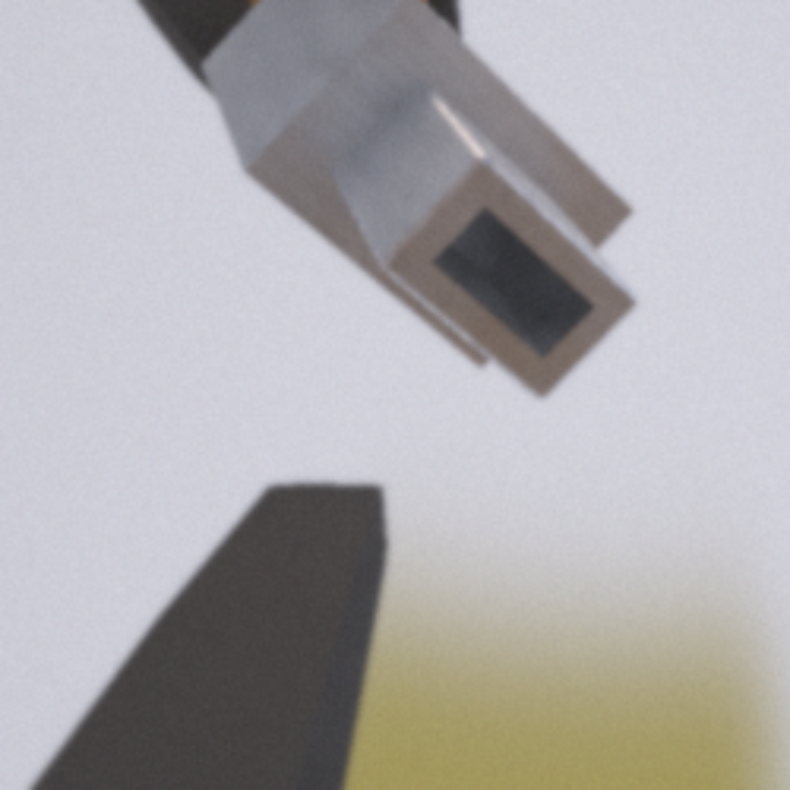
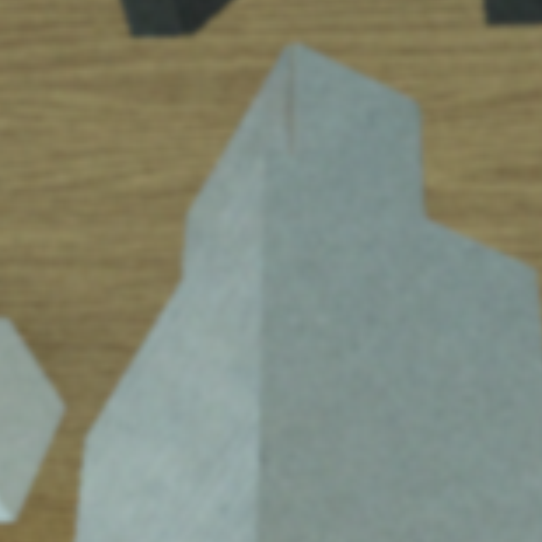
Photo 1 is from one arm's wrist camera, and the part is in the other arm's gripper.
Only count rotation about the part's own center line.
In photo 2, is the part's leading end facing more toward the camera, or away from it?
Away

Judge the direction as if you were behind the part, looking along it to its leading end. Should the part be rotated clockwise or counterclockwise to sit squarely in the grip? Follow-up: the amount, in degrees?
28° counterclockwise

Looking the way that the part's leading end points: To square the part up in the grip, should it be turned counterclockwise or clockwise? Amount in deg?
28° counterclockwise

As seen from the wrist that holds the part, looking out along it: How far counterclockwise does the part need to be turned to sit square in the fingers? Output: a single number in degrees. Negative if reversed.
28

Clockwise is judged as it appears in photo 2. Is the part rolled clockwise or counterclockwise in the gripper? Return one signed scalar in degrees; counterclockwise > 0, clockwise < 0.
-28
